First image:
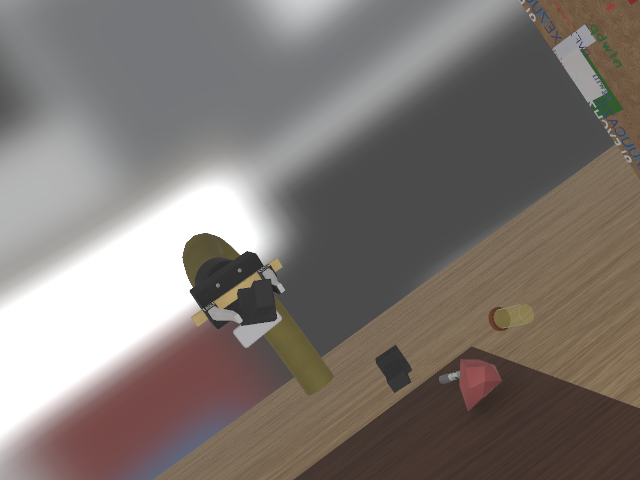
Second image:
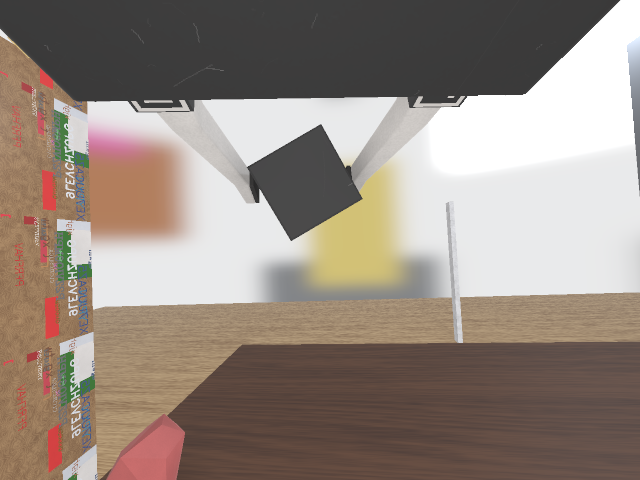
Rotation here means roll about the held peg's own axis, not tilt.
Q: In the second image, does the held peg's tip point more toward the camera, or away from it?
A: away

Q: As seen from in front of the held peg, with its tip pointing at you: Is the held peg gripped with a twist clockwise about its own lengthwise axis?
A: yes

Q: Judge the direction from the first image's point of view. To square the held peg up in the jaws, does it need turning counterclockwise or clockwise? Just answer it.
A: counterclockwise

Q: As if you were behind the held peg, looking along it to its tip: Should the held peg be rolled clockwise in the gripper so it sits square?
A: yes

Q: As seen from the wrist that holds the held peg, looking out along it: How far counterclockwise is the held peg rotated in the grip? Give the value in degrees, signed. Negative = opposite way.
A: 28
